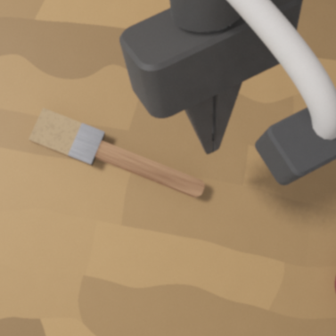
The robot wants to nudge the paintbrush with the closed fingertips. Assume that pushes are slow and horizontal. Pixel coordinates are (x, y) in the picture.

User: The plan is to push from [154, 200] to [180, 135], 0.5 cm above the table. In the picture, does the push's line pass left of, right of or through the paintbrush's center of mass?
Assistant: Right of it

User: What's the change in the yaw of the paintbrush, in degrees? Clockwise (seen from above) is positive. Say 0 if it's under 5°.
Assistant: -32
